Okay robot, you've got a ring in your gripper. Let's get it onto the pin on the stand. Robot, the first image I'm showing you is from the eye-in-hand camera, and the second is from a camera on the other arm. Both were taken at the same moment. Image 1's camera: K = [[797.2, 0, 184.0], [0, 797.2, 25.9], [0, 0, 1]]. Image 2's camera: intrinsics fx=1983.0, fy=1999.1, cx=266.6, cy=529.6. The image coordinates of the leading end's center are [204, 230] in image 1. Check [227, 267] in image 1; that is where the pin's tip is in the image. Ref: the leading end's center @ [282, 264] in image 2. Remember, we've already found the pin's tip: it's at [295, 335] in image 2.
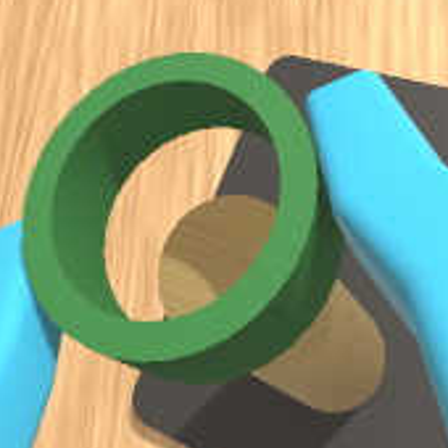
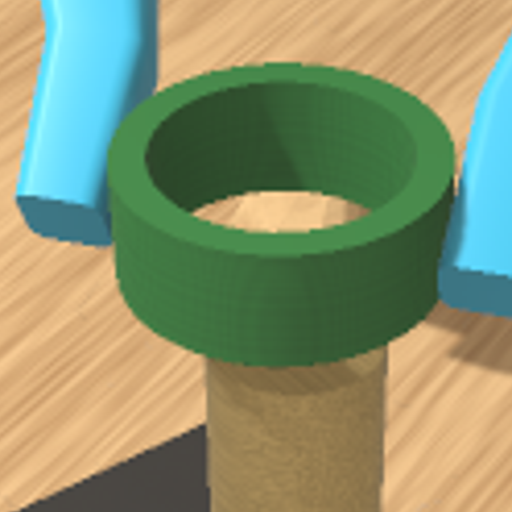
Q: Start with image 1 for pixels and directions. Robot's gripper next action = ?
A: It's lined up and straight, so guide it straight on.
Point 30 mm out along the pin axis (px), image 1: [132, 189]
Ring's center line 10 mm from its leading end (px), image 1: [173, 203]
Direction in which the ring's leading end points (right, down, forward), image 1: [0.38, 0.51, 0.77]
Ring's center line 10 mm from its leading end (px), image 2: [281, 185]
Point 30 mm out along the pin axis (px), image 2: [295, 100]
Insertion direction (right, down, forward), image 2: [0.01, 0.73, 0.69]
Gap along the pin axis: 10.5 mm
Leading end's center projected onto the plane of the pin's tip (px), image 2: [282, 342]
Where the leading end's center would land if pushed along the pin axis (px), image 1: [232, 254]
